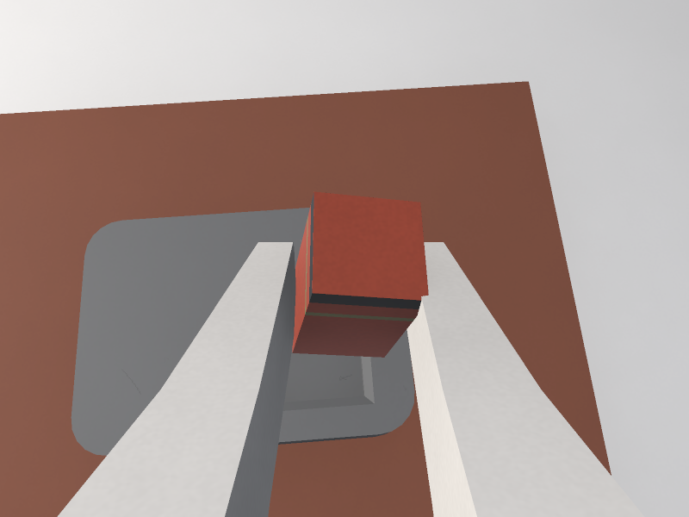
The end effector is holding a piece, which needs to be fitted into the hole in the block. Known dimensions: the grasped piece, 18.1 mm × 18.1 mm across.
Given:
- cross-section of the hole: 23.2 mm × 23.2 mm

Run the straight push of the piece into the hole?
No. Swing the piece's top 11 deg to the left and 9 deg toward the bottom of the picture, pivoting on its bottom. Roll it 4 deg anticlockwise, as seen from its top. Move the piece 6.9 mm to the left and 4.1 mm toward the bottom of the picture. Then guide it straight in.
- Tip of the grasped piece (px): [338, 311]
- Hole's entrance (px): [309, 346]
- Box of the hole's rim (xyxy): [257, 294, 364, 403]
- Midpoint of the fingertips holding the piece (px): [350, 277]
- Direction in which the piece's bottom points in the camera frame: [-0.19, 0.46, 0.86]
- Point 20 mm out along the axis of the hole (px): [303, 329]

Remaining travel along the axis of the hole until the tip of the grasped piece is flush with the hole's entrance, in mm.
Hard to tell when looking along the axis: about 13 to 27 mm. A look from the side would settle it.
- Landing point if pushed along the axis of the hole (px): [339, 329]
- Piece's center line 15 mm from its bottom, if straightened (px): [337, 292]
